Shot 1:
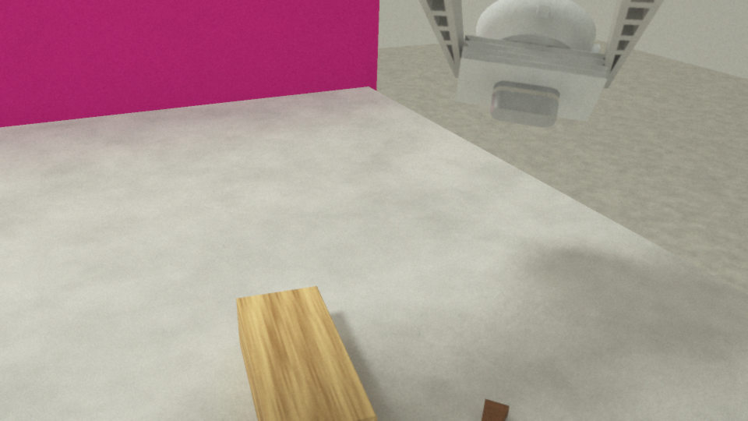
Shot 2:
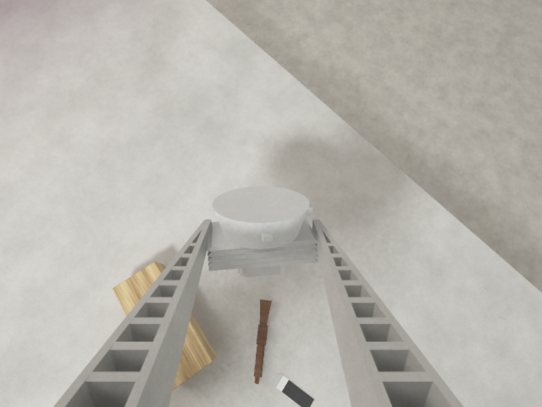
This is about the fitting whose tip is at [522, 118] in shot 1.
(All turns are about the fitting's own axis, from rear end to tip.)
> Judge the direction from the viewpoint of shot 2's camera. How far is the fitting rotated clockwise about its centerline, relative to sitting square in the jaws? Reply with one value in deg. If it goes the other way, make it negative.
-7.5
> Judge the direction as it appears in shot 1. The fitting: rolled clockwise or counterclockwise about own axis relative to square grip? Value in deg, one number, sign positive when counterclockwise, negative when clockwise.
-7.5
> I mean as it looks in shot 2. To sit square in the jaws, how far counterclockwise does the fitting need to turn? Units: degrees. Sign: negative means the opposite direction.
-7.5
